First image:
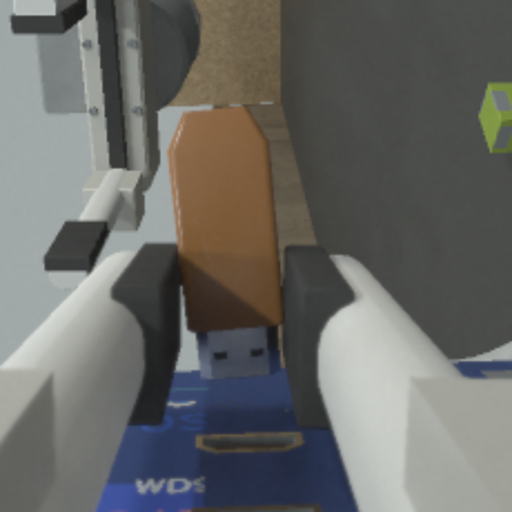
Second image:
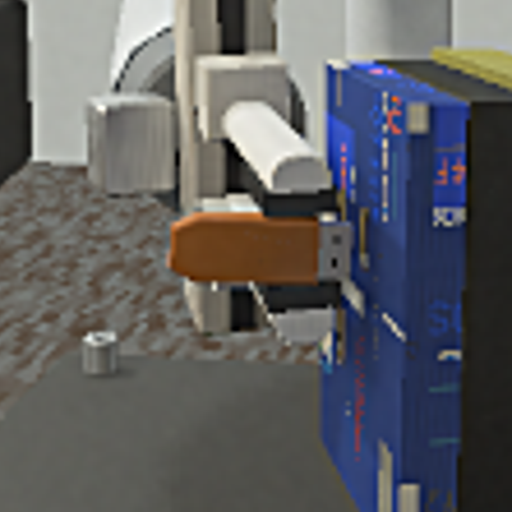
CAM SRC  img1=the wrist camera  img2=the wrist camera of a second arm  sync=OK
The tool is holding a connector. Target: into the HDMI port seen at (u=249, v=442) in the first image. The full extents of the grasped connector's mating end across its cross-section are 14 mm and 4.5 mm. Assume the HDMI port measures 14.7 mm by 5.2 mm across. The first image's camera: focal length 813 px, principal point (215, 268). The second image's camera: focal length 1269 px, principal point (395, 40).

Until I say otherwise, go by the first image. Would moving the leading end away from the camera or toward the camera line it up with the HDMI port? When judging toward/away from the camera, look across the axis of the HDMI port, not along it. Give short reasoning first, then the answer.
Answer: The first image: leading end at (241, 374), HDMI port at (249, 442)
The second image: leading end at (350, 249), HDMI port at (363, 238)
Let g be the gap along the axis, d the offset away from the first image's camera, and s the offset to the right in the first image
s ≈ -1.0 mm
In the first image it looks 11.6 mm out along the axis: 0.93 g + 0.38 d = 11.6
In the second image it looks 3.6 mm out along the axis: 0.97 g - 0.23 d + 0.07 s = 3.6
Solving: g = 7.0 mm, d = 13.5 mm
So: toward

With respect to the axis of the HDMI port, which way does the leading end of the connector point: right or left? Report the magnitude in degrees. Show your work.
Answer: Leading end at (241, 374)
30 mm back along its center line: (224, 202)
If it were straight, that would be at (235, 201)
The difference has a component of 11.7 px left
At about 6.02 px/mm, that's 11.7 / 6.02 = 1.9 mm
Its back end leans asin(1.9 / 30) = 4° that way, so its leading end points right
So: right, 4 degrees

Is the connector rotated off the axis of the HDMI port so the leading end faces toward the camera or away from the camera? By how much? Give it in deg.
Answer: 0 degrees

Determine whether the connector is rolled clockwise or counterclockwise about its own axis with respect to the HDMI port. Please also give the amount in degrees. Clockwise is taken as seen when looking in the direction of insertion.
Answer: clockwise, 1 degree

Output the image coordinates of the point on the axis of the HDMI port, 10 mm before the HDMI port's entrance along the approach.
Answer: (247, 382)

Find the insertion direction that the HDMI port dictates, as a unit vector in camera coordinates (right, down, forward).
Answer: [0.04, 0.98, 0.17]

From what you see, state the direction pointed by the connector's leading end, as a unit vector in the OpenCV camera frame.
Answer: [0.10, 0.98, 0.17]

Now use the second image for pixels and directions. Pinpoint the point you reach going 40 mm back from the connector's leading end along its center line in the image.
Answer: (192, 246)

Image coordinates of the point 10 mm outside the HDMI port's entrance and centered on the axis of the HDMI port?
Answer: (327, 239)

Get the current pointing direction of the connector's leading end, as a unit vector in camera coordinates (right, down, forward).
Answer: [0.96, 0.06, 0.28]

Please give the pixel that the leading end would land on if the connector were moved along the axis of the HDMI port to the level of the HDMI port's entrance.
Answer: (376, 248)

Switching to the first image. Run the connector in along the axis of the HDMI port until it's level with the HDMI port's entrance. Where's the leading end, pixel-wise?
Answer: (242, 413)

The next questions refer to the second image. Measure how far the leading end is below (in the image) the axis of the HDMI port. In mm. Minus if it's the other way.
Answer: 2.8

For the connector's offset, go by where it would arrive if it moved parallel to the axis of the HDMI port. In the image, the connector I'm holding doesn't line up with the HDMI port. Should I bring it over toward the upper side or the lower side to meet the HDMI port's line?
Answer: upper

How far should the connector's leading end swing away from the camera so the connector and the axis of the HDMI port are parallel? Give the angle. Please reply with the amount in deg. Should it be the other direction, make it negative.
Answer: -1
